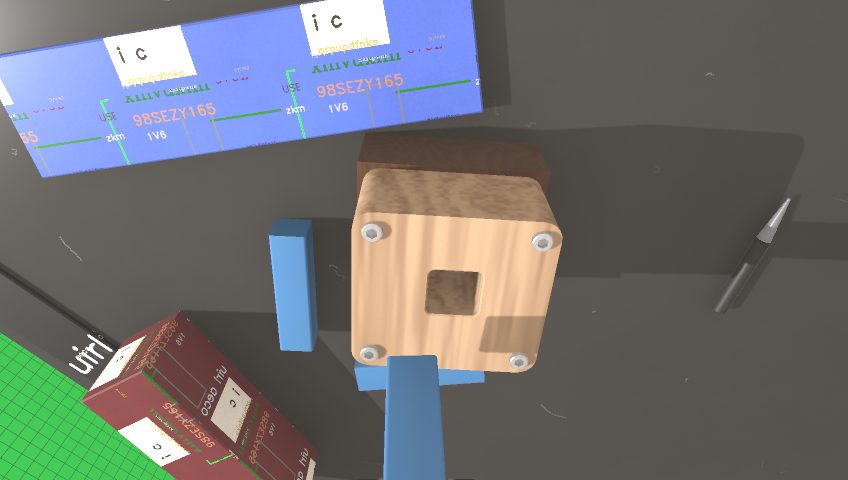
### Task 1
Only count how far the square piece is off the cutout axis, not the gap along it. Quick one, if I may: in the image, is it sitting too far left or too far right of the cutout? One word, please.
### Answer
left
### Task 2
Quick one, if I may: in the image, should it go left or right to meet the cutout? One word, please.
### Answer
right
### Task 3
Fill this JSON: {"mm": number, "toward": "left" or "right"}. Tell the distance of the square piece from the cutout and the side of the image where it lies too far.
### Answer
{"mm": 12.2, "toward": "left"}
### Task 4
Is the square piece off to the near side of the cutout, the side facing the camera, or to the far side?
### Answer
far
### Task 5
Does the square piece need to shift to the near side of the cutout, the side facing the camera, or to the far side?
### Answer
near
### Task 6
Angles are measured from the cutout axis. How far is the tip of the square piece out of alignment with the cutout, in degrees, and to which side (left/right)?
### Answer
2 degrees, left
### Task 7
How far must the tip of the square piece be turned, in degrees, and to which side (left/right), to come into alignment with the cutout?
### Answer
2 degrees, right
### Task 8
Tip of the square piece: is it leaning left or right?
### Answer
Left.
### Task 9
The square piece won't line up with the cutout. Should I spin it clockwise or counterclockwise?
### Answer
Spin it 4° clockwise.
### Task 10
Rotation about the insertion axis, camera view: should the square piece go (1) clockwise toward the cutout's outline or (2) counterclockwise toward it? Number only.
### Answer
1
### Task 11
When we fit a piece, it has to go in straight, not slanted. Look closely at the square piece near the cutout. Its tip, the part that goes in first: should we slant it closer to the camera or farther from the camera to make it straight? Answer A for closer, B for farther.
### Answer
B
